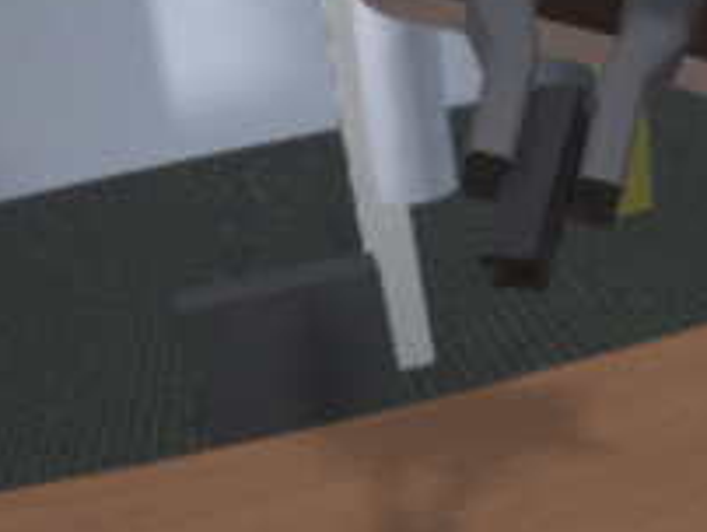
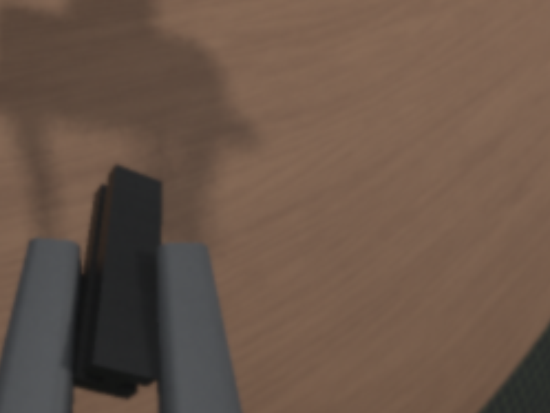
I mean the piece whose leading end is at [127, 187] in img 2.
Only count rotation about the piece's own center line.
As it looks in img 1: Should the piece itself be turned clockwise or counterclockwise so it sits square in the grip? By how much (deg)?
25° clockwise

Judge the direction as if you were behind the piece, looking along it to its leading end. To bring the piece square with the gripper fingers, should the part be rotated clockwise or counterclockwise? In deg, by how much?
25° counterclockwise

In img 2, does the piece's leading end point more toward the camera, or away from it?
away

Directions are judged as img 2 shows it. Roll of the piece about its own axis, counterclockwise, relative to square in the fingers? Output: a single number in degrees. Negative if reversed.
-25

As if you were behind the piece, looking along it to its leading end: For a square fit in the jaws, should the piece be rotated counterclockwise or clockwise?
counterclockwise
